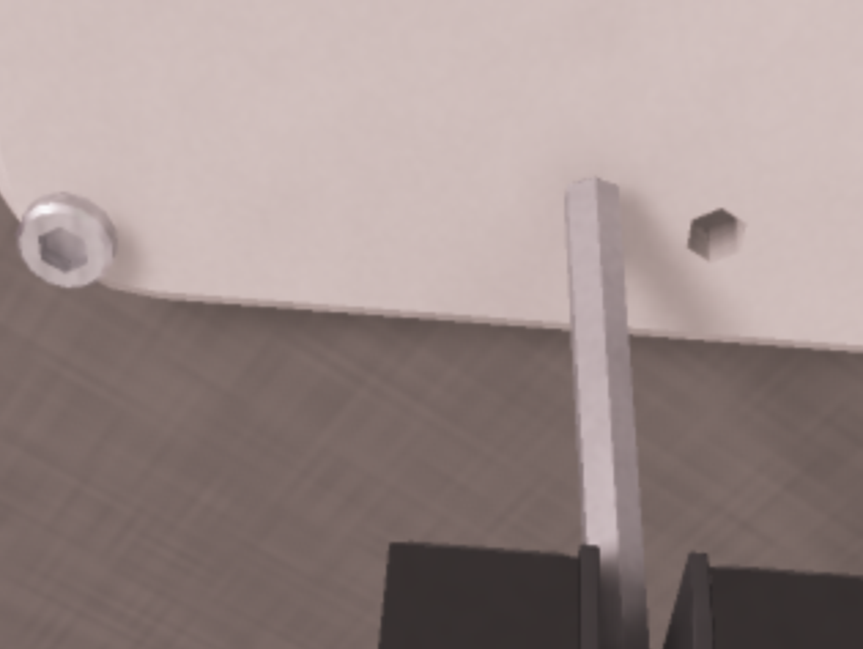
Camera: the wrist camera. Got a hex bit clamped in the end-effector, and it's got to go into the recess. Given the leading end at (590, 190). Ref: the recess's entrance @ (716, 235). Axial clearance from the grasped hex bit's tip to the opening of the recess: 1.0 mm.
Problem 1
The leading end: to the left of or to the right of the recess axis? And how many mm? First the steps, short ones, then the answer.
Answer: Leading end at (590, 190), recess at (716, 235)
Gap along the axis ≈ 1.0 mm
Pushed straight in, it lands at (590, 183)
Its miss has a component of 119.4 px to the left
Scale that way ≈ 15.4 px/mm
Offset = 119.4 / 15.4 = 7.8 mm
Answer: 7.8 mm left
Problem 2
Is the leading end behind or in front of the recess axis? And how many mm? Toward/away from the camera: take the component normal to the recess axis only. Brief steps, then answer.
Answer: Leading end at (590, 190), recess at (716, 235)
Gap along the axis ≈ 1.0 mm
Pushed straight in, it lands at (590, 183)
Its miss has a component of 69.4 px toward the viewer
Scale that way ≈ 13.54 px/mm
Offset = 69.4 / 13.54 = 5.1 mm
Answer: 5.1 mm in front
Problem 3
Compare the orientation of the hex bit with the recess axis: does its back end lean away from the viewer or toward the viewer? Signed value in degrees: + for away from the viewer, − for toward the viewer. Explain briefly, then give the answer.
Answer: Leading end at (590, 190)
20 mm back along its center line: (608, 480)
If it were straight, that would be at (599, 366)
The difference has a component of 142.7 px away from the viewer
At about 13.98 px/mm, that's 142.7 / 13.98 = 10.2 mm
Its back end leans asin(10.2 / 20) = 31° that way, so its leading end points toward the viewer
Answer: 31
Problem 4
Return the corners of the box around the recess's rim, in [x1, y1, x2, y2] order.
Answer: [687, 209, 745, 261]
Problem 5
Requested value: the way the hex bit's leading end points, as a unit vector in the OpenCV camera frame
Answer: [-0.03, -0.95, 0.32]
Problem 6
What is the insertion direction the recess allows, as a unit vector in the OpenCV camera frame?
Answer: [0.04, -0.65, 0.76]
